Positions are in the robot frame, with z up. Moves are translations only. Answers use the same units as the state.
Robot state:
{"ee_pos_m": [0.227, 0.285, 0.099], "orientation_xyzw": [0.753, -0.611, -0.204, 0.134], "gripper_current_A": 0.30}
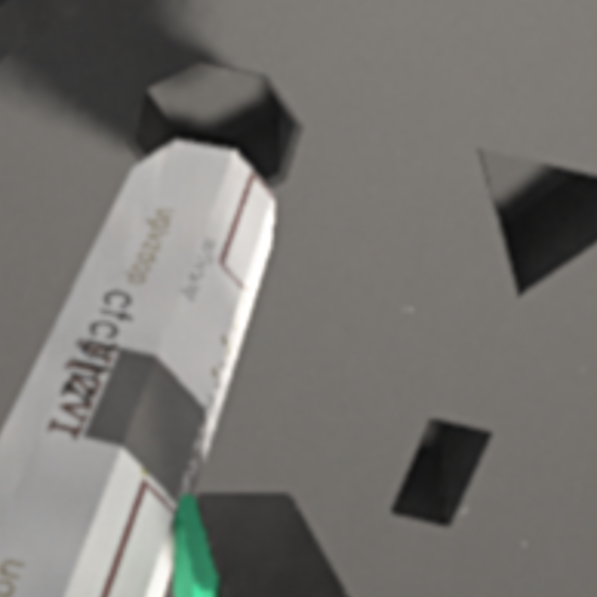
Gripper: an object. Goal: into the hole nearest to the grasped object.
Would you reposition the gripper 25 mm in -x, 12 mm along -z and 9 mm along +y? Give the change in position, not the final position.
[-0.025, 0.009, -0.012]
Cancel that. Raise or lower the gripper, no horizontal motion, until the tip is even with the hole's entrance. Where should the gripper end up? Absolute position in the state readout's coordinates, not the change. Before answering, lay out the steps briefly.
Now at [0.227, 0.285, 0.099]
Move by [0.000, 0.000, -0.018]
x: 0.227 + 0.000 = 0.227
y: 0.285 + 0.000 = 0.285
z: 0.099 - 0.018 = 0.081
=> [0.227, 0.285, 0.081]
